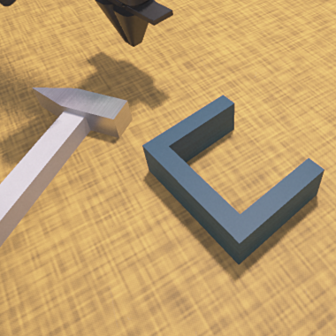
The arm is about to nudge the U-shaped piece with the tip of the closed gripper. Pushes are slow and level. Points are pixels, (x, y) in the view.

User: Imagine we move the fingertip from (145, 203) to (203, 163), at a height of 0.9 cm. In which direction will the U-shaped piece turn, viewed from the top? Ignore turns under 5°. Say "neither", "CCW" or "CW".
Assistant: CW
